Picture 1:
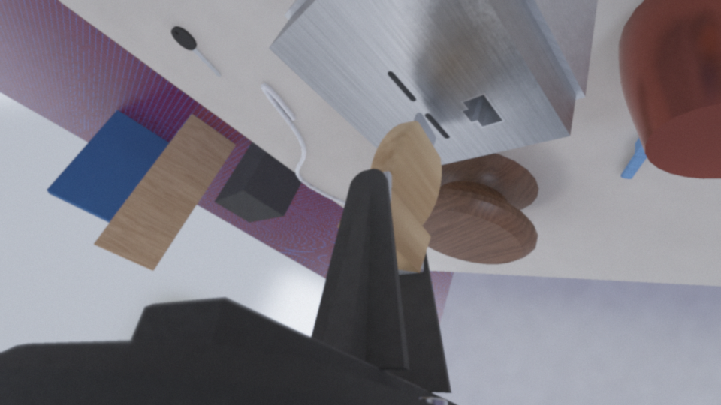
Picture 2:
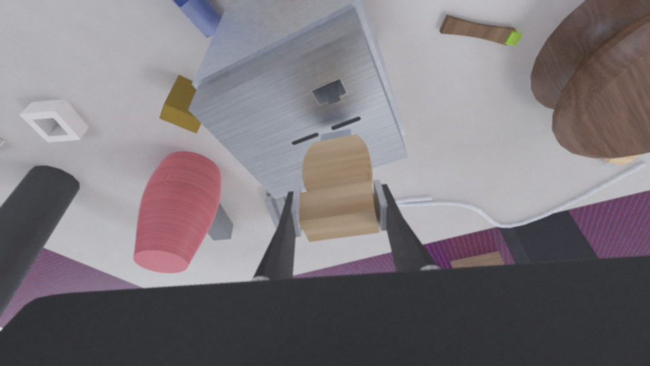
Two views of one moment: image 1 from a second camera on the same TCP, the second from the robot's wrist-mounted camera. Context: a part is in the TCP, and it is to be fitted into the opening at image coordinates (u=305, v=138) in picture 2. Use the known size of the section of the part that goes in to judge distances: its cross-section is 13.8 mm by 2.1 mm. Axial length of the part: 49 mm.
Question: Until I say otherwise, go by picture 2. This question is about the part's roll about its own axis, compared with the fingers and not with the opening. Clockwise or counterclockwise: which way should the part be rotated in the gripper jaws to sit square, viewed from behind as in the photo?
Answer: Clockwise
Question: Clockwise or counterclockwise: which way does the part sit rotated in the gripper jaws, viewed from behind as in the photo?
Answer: Counterclockwise
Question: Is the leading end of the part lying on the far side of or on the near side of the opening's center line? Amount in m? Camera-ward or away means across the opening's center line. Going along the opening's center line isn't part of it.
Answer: 0.007 m to the near side
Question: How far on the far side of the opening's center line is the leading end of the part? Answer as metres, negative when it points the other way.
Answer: -0.007
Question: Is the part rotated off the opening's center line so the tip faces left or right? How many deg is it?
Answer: 1.3 deg right
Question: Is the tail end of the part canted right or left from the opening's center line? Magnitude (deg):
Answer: 1.3 deg left
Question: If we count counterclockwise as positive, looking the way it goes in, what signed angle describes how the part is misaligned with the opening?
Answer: -10.8°
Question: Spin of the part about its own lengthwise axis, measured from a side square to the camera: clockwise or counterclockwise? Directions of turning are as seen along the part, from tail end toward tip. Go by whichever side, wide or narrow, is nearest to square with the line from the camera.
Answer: Counterclockwise
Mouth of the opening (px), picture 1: [402, 86]
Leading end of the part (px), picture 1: [426, 126]
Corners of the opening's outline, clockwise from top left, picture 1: [386, 73], [391, 70], [417, 99], [412, 102]
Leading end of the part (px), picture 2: [335, 133]
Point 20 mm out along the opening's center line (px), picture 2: [304, 170]
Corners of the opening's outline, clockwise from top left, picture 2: [290, 142], [317, 132], [319, 135], [293, 145]
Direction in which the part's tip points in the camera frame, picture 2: [0.00, -0.76, 0.65]
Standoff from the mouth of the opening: 0.004 m
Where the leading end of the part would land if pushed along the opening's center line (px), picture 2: [335, 126]
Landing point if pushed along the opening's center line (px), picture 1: [430, 117]
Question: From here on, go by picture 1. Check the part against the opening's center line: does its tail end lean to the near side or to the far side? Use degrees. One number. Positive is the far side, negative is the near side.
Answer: -1.4
